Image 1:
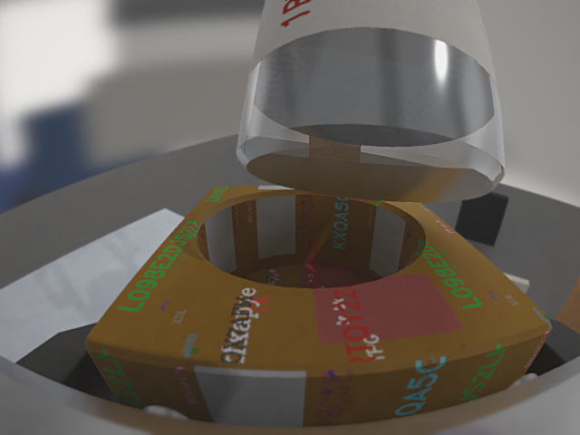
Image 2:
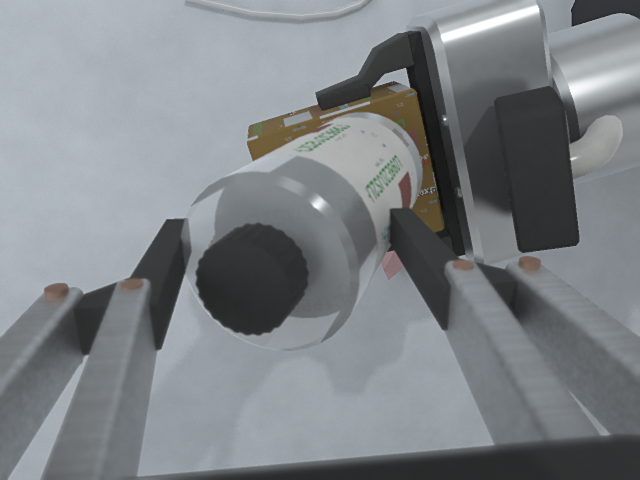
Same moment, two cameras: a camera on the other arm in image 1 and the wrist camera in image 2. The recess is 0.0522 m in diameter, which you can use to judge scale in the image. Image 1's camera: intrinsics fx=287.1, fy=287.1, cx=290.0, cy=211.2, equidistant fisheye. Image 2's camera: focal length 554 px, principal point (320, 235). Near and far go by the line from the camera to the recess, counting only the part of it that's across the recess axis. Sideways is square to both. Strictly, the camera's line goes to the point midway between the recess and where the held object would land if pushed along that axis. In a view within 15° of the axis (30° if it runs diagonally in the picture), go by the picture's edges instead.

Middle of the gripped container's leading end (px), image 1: (369, 184)
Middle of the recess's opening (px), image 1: (307, 220)
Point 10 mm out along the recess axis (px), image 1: (308, 179)
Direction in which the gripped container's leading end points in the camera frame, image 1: [-0.11, 0.99, -0.06]
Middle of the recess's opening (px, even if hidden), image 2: (340, 195)
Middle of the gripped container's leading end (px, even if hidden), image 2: (363, 171)
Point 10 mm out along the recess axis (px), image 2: (343, 201)
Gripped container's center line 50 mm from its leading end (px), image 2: (327, 206)
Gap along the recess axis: 12 mm
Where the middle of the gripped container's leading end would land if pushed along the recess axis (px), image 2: (359, 165)
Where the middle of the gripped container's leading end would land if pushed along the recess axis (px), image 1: (363, 241)
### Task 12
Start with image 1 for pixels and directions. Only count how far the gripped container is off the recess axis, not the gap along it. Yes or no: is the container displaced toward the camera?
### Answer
Yes
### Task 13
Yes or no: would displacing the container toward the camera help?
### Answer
No
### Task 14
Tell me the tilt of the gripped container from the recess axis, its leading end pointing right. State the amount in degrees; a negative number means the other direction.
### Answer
-2
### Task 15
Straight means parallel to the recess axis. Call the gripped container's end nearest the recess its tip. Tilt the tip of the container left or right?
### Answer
Right
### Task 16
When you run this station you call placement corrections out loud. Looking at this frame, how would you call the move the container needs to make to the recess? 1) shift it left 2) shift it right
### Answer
1
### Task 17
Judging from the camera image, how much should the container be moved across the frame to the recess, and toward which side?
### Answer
13 mm toward the left
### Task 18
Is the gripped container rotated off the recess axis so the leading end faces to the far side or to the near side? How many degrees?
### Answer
Near side, 24 degrees
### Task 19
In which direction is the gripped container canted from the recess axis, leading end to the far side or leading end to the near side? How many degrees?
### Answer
Near side, 24 degrees
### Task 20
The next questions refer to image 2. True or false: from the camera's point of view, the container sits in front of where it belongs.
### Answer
True
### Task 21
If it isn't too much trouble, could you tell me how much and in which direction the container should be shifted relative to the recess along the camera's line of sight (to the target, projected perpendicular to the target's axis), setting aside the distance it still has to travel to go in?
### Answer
8 mm away from the camera
